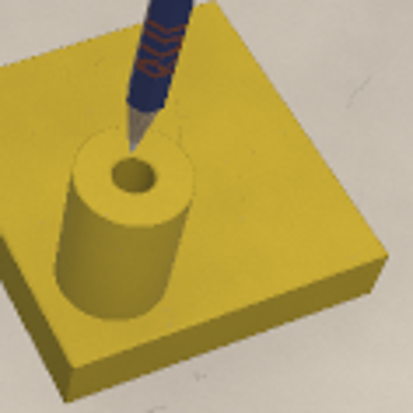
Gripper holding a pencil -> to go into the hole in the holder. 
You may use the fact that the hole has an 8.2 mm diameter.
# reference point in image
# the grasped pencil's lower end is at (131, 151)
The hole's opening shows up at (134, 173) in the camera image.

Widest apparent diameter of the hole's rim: 44 px
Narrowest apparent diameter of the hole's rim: 35 px
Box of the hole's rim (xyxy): [112, 156, 155, 191]
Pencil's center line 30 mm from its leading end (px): (161, 39)
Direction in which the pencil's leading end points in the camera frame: [-0.03, 0.55, 0.84]
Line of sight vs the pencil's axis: 37°
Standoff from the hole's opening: 25.8 mm
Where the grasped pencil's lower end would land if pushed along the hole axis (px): (112, 235)

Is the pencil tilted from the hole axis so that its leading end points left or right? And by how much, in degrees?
Left, 1°

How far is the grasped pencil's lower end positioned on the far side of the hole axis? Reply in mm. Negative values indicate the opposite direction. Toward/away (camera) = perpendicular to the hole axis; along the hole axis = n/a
-14.9

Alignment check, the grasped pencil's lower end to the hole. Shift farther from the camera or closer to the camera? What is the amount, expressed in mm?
Farther, 14.9 mm
